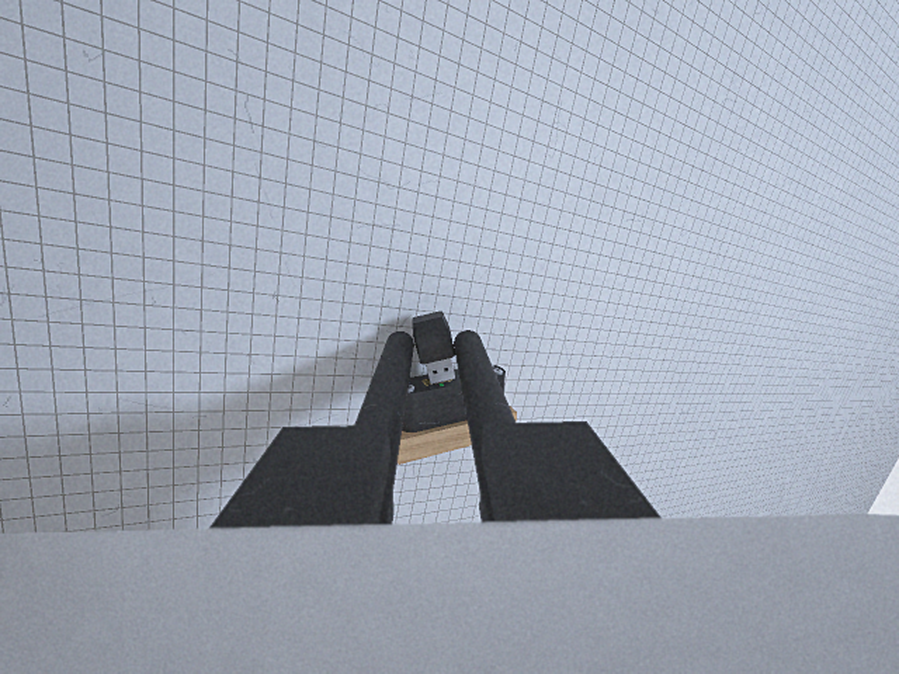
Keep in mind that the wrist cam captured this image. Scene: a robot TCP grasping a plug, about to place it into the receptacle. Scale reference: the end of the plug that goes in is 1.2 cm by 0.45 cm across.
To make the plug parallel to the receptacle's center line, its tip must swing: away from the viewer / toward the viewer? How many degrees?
4° toward

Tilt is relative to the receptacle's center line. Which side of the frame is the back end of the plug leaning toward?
Left

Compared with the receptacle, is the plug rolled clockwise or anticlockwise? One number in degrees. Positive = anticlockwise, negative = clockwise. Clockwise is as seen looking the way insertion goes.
-16

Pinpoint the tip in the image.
x=442, y=379

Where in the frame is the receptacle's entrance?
x=437, y=380

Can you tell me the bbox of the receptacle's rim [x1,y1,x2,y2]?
[422, 375, 451, 384]

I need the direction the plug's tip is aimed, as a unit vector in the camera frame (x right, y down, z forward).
[0.21, 0.91, 0.36]

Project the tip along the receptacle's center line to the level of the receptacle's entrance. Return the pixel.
x=442, y=382
